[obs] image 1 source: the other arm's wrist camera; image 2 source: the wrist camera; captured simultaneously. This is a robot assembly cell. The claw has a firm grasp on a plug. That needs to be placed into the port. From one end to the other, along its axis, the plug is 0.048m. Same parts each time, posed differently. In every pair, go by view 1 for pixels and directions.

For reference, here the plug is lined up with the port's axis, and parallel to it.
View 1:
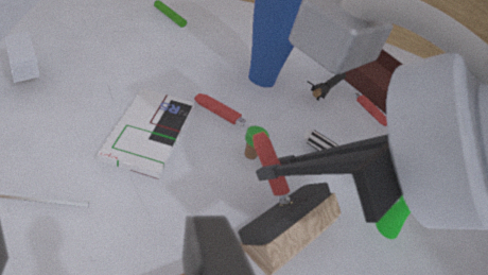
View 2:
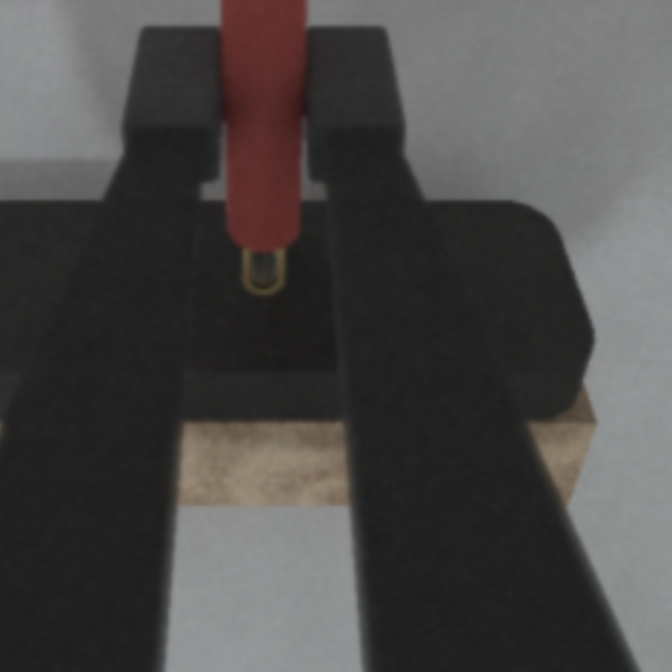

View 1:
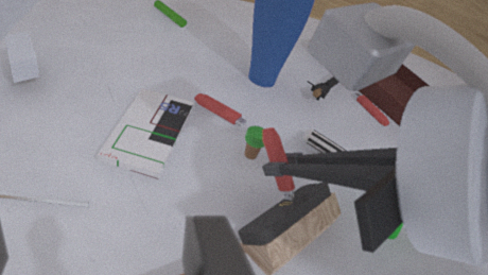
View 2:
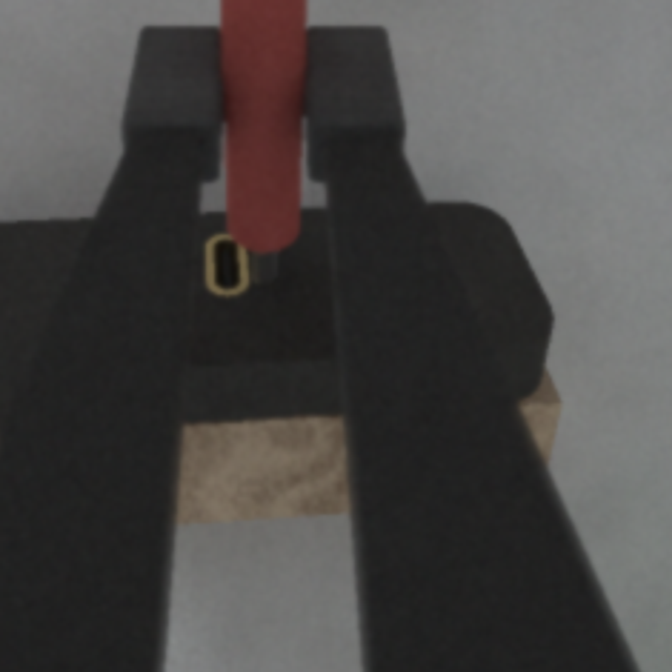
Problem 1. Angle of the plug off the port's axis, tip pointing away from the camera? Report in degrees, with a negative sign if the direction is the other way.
5
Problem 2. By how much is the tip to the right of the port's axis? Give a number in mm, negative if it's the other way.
3.5
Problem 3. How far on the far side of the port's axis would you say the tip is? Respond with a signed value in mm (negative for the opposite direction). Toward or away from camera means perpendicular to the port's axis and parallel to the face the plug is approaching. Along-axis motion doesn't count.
2.2
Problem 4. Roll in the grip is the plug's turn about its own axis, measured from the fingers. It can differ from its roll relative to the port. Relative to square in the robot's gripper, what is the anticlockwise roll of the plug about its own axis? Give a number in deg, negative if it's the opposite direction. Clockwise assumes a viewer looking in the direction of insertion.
0

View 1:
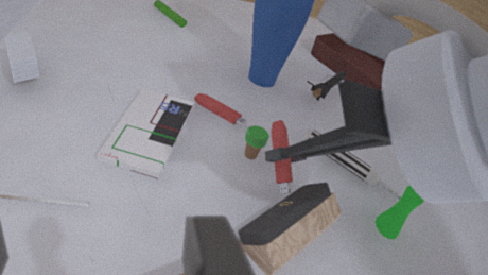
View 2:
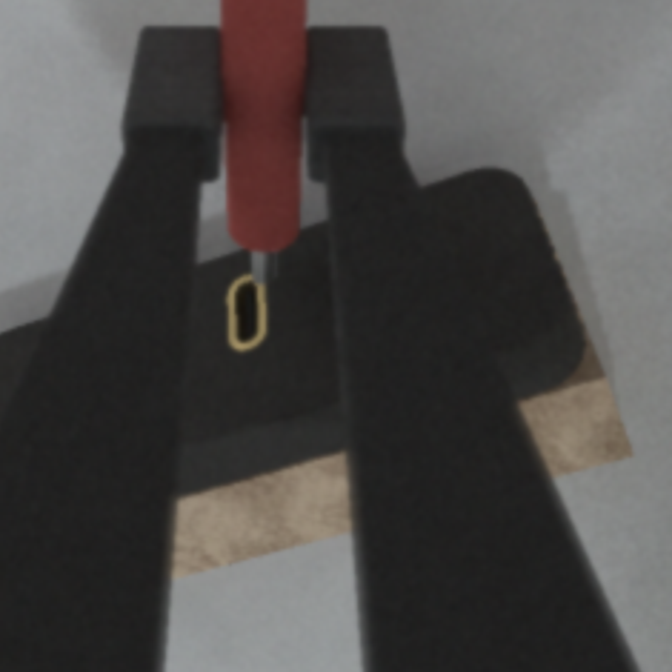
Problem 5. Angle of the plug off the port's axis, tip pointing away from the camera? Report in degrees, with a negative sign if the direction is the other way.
-18
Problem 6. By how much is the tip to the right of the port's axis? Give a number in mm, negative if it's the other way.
2.0
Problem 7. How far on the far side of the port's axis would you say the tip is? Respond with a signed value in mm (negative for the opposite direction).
4.4
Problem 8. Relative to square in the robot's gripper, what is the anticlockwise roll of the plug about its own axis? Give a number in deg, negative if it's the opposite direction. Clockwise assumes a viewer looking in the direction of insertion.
0

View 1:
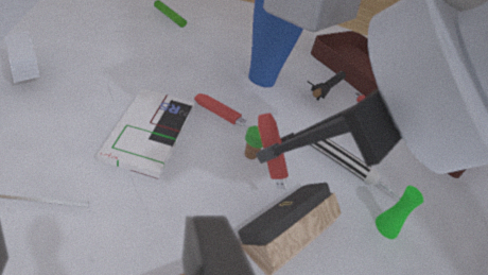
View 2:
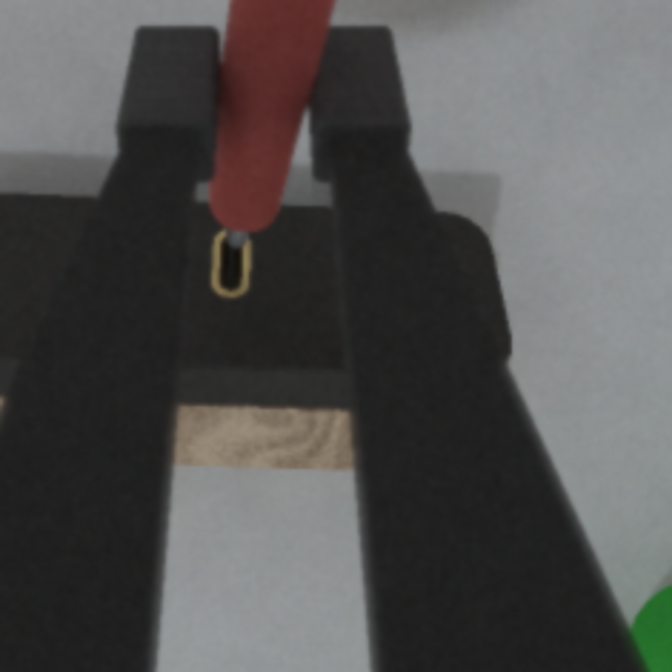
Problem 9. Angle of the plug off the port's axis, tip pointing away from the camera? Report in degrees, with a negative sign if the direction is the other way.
3
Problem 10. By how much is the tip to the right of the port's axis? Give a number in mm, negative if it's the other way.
1.1
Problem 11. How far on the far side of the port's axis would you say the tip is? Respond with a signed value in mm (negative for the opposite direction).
-1.1
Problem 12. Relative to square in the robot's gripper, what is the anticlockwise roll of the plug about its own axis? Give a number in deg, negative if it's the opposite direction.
5

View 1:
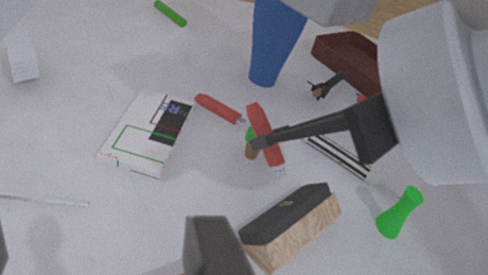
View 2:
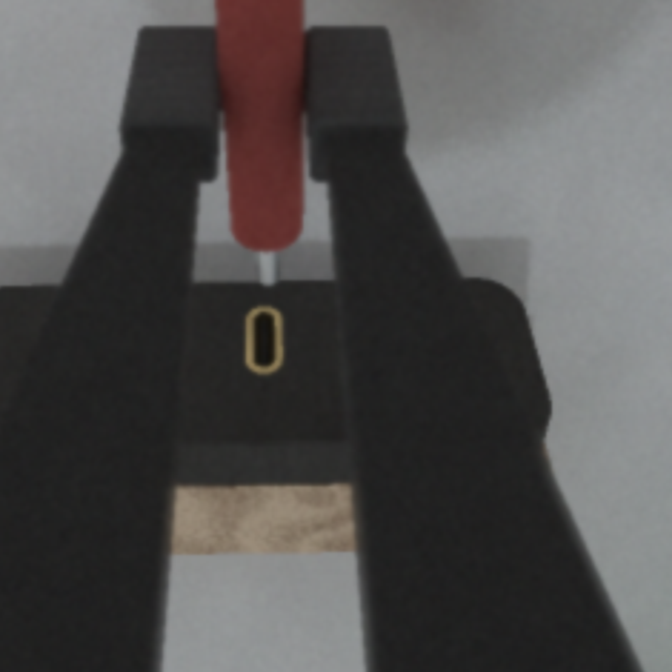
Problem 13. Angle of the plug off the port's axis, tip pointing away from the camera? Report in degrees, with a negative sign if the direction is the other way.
0
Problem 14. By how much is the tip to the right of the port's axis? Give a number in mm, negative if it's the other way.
3.8
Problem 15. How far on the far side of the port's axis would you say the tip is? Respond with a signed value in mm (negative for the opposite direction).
-2.2
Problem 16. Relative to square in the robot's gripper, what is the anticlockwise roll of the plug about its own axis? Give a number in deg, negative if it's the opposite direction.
-4
